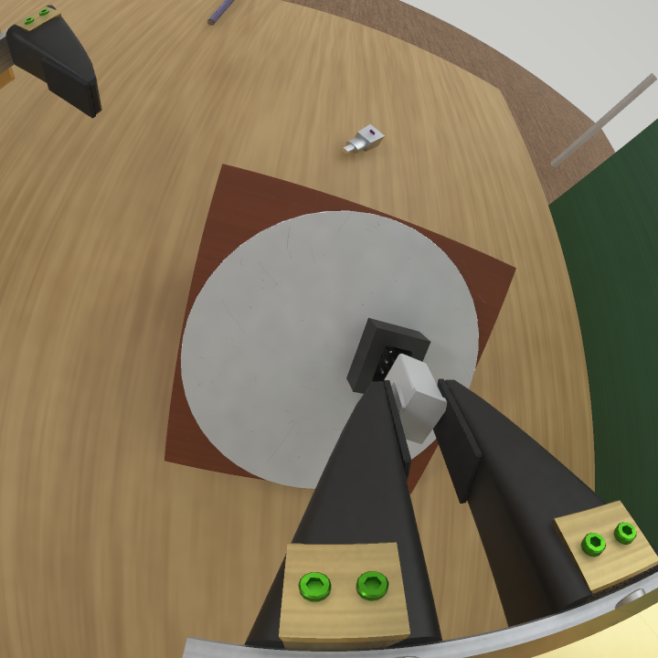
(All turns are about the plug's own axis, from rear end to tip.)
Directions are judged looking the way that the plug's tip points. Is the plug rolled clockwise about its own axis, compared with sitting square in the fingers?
yes

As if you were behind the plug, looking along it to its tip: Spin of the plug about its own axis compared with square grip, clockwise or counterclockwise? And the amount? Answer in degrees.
23.7° clockwise

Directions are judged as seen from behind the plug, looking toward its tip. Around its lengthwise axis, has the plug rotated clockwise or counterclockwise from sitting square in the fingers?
clockwise

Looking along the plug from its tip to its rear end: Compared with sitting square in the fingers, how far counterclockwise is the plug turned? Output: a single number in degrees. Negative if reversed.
+23.7
